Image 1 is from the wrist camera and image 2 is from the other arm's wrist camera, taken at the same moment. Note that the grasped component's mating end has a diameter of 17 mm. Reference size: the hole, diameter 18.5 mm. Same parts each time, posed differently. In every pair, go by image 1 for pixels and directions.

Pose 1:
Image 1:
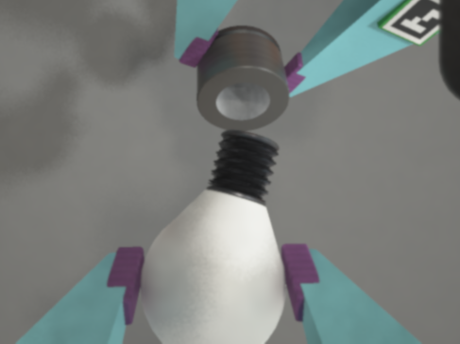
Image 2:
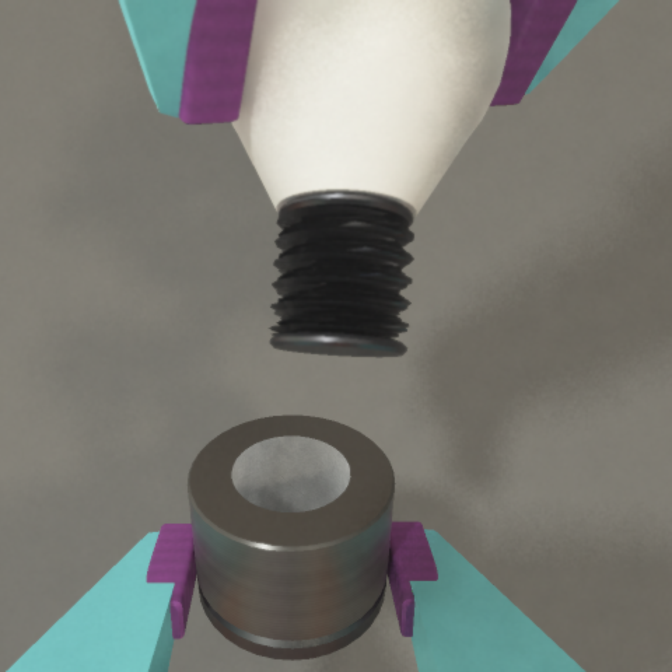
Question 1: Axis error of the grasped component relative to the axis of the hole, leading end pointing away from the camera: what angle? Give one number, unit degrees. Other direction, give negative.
-25
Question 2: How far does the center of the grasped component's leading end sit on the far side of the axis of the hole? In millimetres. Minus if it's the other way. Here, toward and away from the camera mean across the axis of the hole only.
-12.3
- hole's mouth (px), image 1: (243, 102)
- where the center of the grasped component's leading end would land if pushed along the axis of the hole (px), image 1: (243, 75)

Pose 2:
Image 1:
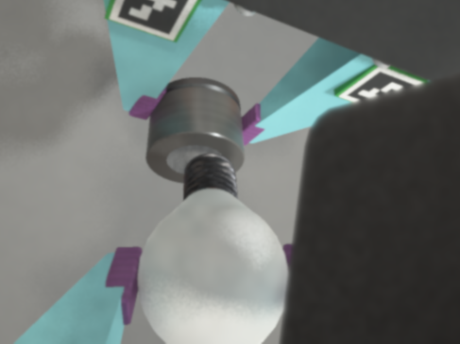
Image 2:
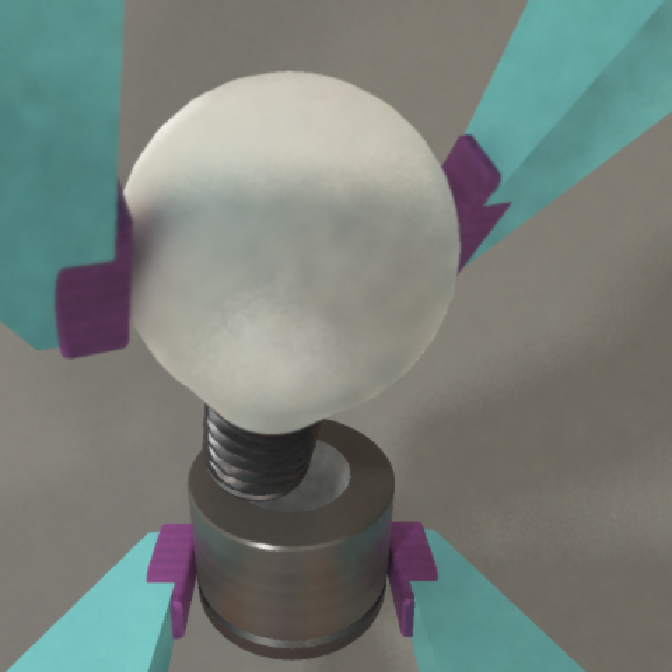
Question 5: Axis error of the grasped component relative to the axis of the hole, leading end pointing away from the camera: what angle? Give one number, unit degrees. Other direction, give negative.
19
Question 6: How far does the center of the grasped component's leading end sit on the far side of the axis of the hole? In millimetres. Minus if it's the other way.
2.5
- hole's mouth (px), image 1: (195, 161)
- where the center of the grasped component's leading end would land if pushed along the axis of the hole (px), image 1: (209, 165)

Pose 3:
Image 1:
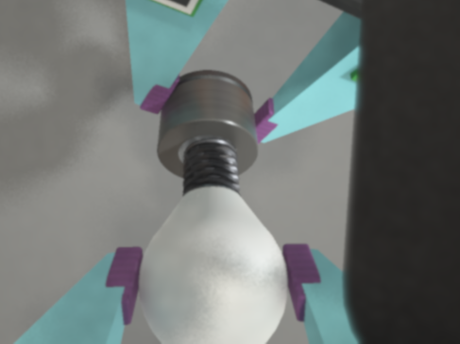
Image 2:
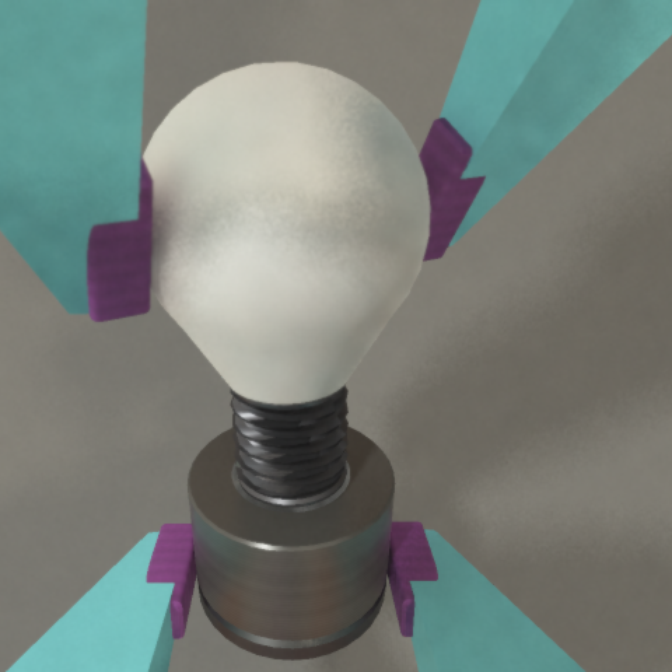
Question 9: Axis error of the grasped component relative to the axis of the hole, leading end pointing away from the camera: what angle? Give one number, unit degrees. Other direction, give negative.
-3
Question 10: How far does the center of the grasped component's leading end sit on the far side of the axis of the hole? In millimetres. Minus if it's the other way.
-2.3
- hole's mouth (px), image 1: (207, 154)
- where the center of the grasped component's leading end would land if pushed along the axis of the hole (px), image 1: (210, 149)

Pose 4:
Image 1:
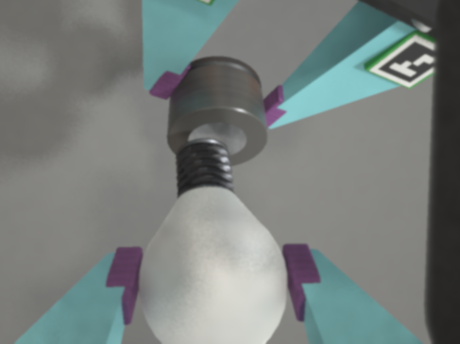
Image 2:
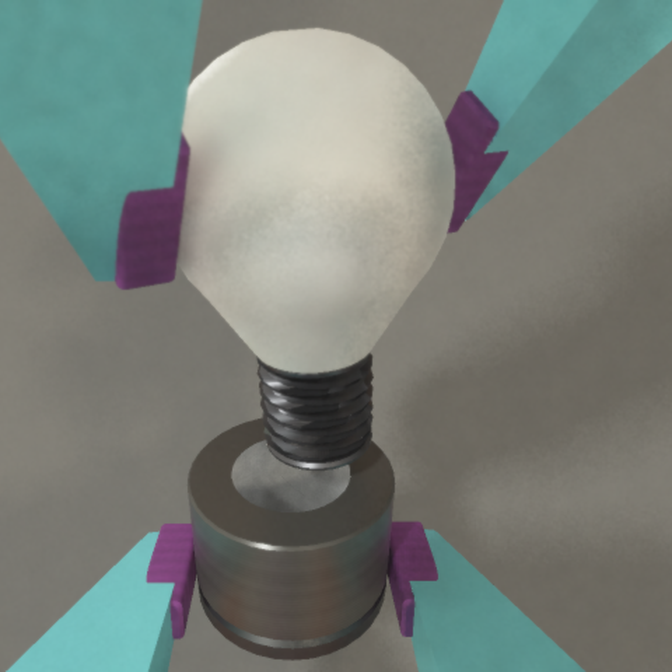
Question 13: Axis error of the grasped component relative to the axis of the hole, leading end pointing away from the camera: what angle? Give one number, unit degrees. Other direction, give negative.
0
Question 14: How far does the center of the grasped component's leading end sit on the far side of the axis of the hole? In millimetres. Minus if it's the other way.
-0.2
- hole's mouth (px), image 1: (217, 140)
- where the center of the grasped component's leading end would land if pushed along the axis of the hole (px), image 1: (202, 140)

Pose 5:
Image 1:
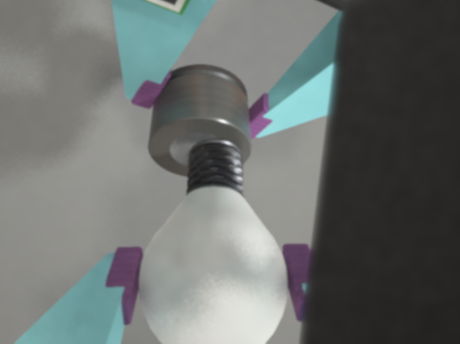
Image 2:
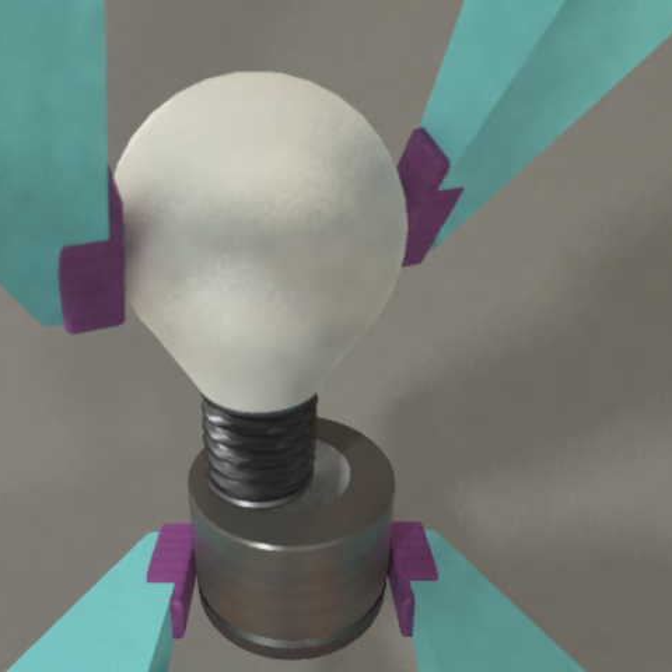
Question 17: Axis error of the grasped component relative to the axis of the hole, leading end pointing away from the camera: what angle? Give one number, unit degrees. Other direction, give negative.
0
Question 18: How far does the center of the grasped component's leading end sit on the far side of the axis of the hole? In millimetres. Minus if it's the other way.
0.7
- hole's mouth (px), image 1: (199, 151)
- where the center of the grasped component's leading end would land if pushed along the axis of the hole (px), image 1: (215, 152)

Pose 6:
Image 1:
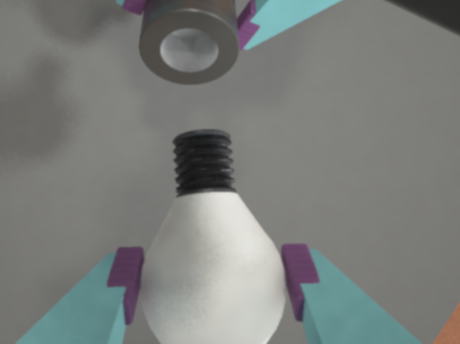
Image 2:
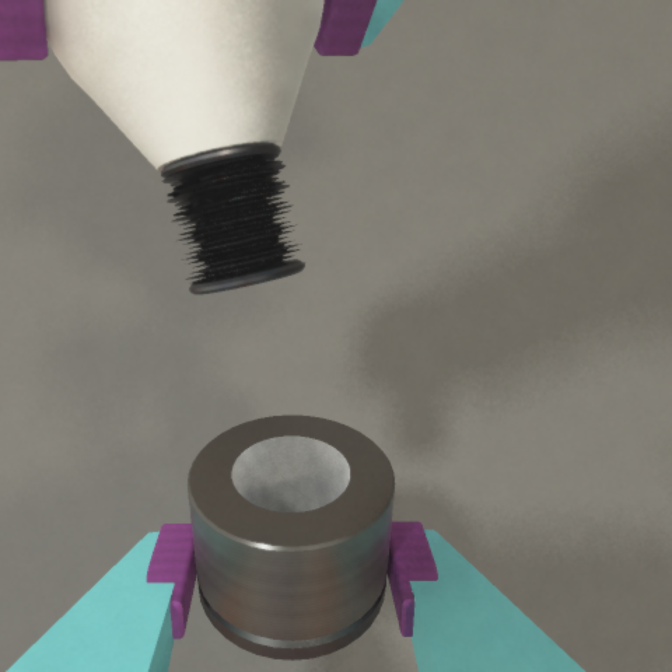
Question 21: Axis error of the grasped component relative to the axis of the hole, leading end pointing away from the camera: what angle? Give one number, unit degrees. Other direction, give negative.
-19
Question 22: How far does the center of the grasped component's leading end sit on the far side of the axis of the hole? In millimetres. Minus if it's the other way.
5.2
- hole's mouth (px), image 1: (189, 51)
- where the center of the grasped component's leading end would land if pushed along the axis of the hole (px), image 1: (201, 63)
